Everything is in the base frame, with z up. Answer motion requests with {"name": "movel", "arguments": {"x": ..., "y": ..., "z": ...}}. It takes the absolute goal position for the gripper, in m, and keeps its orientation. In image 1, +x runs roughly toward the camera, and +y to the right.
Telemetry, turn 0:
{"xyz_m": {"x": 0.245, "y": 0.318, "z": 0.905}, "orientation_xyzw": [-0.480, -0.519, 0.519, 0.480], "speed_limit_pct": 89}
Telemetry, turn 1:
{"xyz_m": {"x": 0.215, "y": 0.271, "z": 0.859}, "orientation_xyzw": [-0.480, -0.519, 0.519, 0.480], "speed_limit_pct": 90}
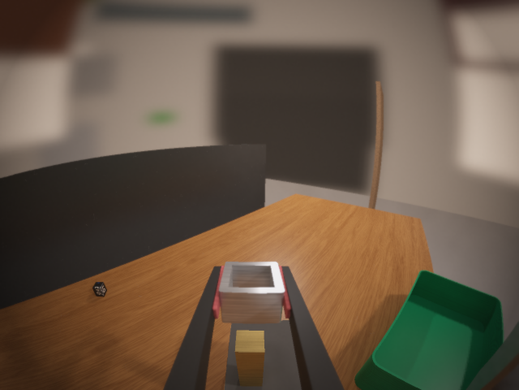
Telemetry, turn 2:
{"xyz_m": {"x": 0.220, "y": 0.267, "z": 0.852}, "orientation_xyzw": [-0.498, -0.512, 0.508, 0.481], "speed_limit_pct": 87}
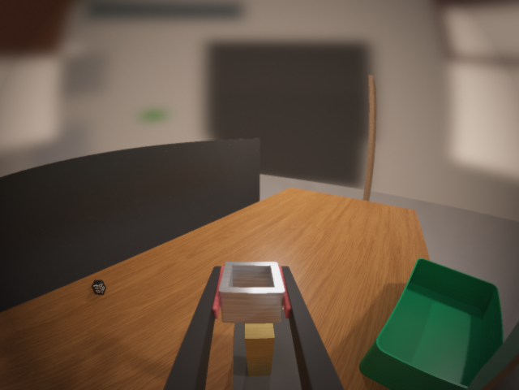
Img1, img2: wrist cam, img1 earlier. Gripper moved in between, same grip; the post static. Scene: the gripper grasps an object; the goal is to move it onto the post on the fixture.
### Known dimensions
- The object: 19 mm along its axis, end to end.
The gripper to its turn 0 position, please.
{"name": "movel", "arguments": {"x": 0.245, "y": 0.318, "z": 0.905}}
